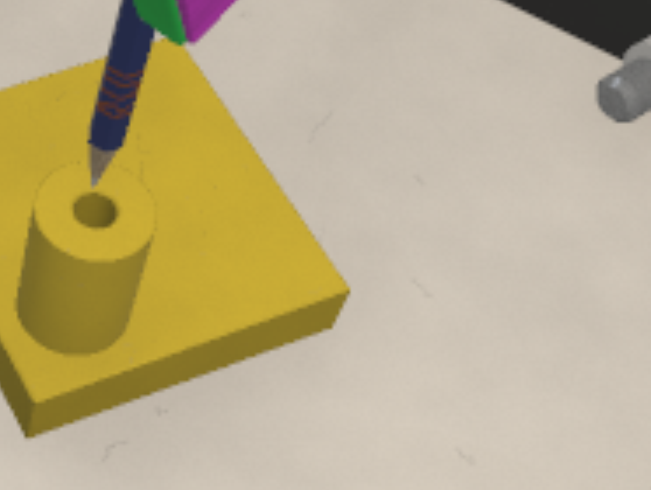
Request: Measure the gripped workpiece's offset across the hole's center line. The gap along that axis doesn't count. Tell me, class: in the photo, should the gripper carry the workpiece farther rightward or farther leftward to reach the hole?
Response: It should carry it farther rightward.
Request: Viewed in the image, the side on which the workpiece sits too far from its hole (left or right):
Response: Left
